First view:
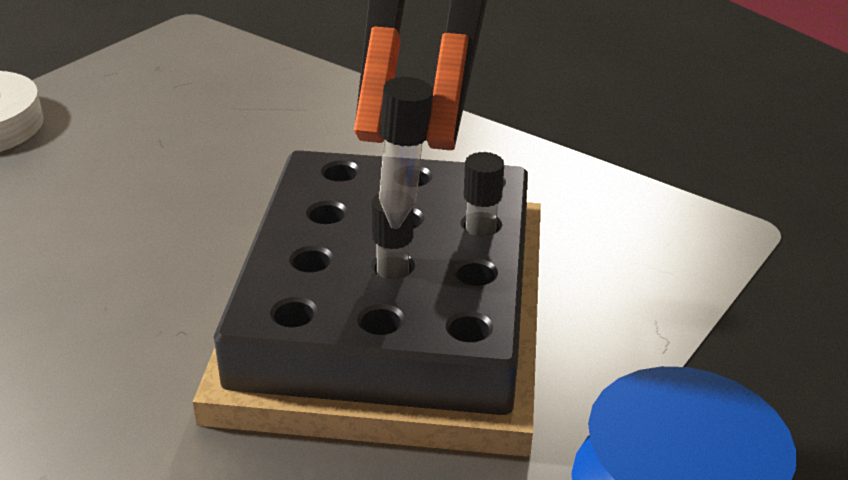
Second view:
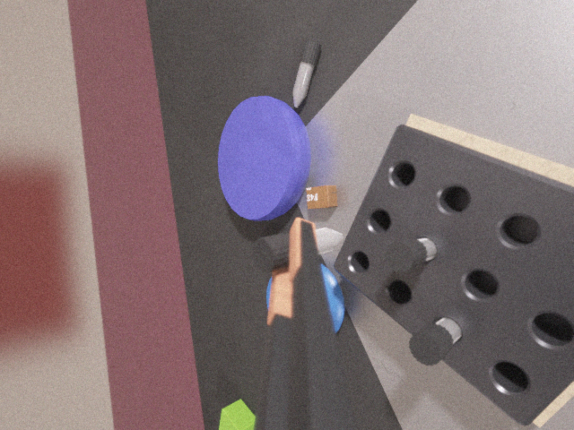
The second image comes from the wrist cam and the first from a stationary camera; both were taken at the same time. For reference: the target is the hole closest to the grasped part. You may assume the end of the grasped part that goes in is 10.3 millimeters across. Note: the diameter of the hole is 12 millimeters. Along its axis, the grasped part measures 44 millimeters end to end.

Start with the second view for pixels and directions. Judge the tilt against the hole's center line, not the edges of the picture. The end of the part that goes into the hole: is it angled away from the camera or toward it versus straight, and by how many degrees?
Toward the camera, 3°
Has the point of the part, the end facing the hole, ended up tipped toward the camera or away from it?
Toward the camera
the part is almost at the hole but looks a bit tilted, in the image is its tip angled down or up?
its tip is angled up.
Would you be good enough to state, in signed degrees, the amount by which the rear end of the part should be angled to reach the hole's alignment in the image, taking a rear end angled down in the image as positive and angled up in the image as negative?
-4°
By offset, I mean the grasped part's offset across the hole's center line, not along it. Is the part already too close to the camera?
No
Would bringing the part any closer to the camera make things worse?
No
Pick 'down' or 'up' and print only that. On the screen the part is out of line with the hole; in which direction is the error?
down
